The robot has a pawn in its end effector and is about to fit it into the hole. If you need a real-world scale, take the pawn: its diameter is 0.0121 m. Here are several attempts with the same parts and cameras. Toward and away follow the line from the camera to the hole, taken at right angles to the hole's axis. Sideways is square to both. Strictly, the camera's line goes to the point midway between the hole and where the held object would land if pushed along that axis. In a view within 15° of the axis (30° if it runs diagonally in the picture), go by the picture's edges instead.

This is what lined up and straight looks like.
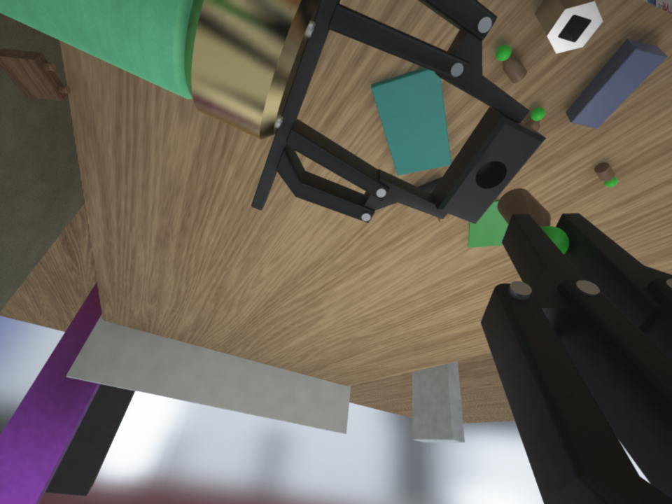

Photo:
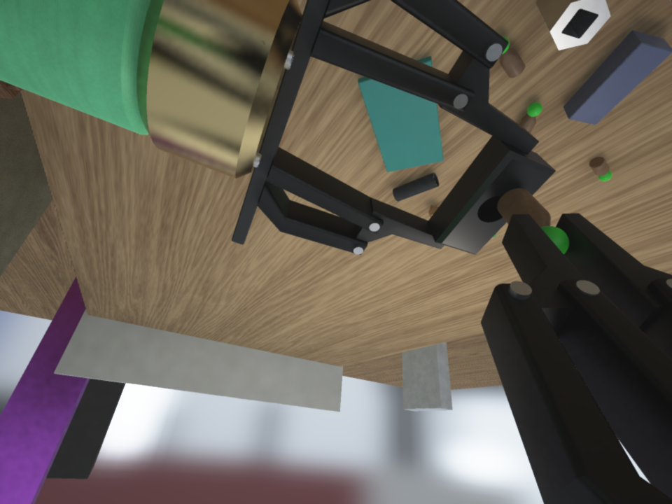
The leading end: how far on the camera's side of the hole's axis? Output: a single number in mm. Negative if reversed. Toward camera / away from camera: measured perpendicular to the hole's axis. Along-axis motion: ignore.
0.9

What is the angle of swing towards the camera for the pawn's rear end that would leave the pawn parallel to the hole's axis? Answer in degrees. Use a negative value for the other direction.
-5

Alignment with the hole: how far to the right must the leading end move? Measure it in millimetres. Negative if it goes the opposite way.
-6.9

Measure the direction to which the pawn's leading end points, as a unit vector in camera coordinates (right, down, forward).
[0.01, -0.63, 0.78]

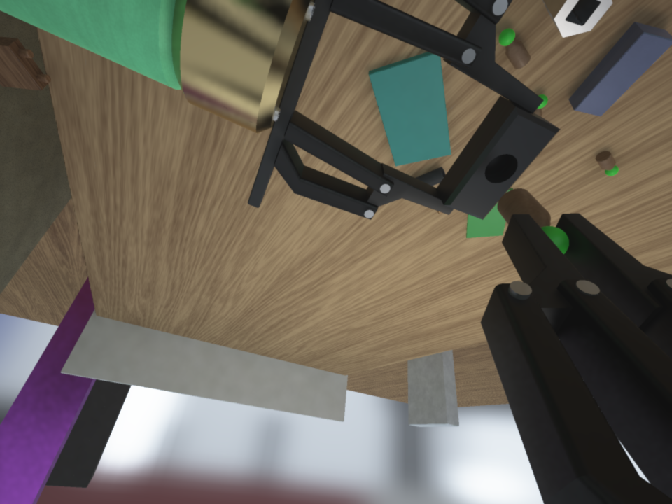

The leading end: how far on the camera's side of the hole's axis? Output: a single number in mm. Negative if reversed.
-2.1

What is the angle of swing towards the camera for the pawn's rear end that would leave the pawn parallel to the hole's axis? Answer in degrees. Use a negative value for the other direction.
-2

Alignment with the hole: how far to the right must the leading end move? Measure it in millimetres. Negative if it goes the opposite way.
4.2

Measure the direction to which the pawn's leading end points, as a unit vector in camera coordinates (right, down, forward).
[0.01, -0.63, 0.78]

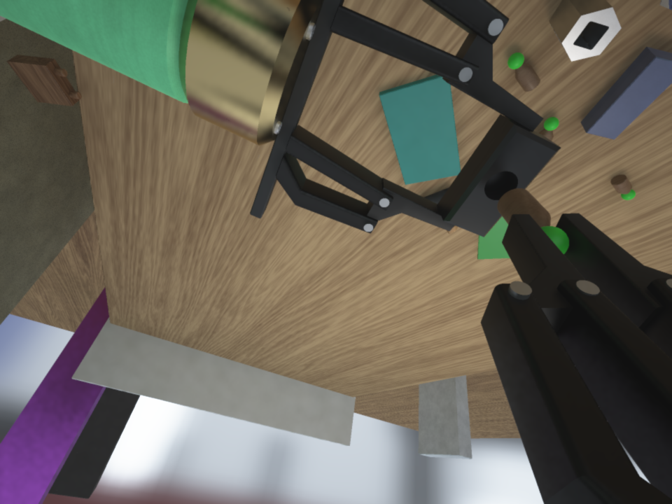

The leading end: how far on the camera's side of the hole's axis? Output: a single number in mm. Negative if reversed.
-0.3

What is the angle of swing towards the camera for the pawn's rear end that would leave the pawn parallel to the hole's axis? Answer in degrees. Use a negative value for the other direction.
2

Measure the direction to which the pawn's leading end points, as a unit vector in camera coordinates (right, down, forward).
[0.01, -0.63, 0.78]
